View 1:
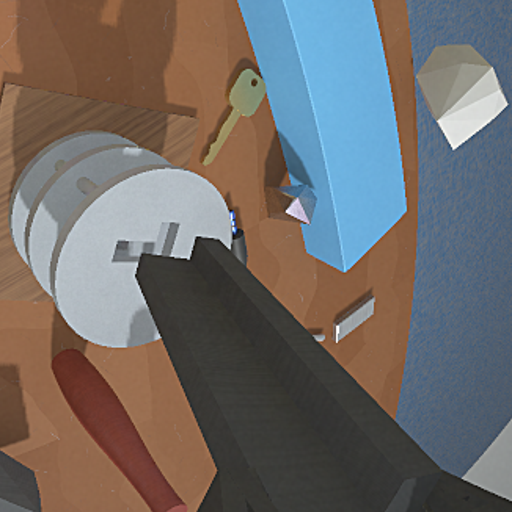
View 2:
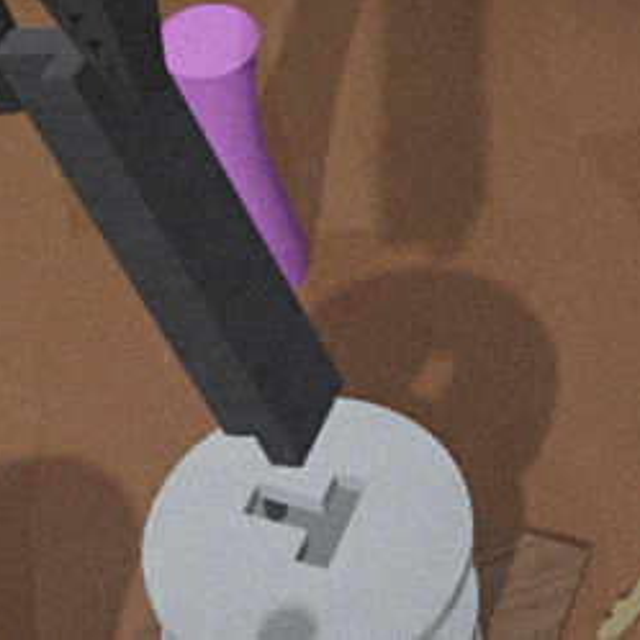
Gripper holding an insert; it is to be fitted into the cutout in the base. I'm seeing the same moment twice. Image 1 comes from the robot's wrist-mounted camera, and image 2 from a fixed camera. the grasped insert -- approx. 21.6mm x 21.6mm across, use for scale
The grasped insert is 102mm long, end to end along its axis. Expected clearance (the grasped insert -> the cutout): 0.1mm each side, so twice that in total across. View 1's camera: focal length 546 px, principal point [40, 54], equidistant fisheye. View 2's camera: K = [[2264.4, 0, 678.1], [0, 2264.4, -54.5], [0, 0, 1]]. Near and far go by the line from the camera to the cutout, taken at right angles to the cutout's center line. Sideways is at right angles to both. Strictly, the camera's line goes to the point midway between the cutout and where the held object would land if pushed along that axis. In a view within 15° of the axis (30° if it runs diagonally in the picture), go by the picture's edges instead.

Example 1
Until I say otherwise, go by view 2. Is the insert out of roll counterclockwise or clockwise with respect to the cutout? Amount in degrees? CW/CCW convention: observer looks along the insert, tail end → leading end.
Counterclockwise, 0.9°
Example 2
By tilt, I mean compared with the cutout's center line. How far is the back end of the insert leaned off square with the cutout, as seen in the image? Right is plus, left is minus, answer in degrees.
-15.5°
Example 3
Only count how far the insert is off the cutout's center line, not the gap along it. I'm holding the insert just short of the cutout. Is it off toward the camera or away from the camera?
It's off away from the camera.
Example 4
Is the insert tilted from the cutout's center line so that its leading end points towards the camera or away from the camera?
Towards
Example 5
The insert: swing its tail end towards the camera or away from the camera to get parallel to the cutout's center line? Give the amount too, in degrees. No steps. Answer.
Towards, 11.7°
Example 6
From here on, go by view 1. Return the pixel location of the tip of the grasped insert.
[174, 269]
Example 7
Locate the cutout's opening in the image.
[143, 252]
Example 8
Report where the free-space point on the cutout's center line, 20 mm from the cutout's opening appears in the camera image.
[176, 279]
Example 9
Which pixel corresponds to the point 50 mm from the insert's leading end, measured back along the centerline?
[229, 358]
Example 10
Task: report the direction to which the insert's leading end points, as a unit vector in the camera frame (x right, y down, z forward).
[0.00, 0.00, 1.00]
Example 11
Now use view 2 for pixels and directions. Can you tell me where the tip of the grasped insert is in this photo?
[278, 423]
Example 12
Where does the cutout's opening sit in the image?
[298, 510]
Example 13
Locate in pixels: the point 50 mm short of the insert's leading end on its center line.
[174, 248]
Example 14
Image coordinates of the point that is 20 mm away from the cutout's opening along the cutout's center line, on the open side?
[289, 454]
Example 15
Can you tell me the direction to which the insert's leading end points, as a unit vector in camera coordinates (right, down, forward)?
[0.29, 0.77, 0.56]
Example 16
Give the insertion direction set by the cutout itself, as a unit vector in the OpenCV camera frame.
[-0.02, 0.73, 0.68]
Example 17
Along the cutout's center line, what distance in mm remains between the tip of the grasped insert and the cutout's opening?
22.8 mm
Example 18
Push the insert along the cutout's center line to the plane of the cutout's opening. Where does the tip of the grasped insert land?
[289, 487]
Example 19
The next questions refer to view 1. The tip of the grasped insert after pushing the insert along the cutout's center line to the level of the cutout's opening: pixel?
[136, 238]
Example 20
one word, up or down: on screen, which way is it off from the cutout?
up
